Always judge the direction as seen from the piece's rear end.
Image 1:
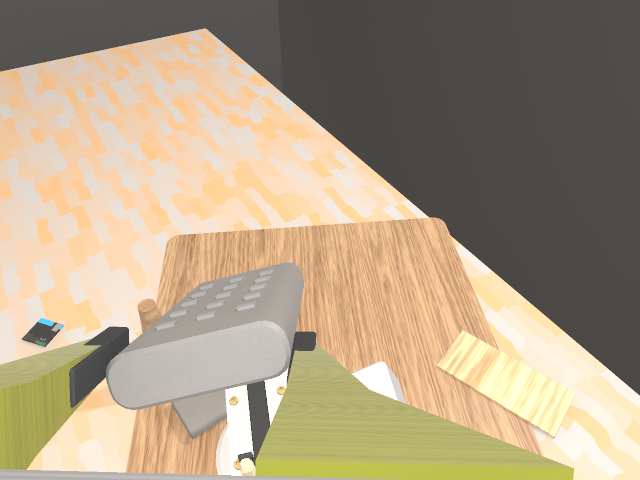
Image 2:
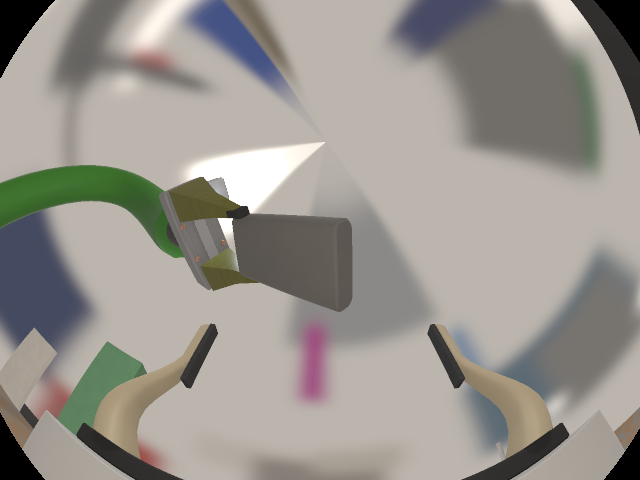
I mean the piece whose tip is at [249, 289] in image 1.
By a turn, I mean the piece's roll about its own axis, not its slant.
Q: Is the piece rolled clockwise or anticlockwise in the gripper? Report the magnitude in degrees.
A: 15 deg anticlockwise
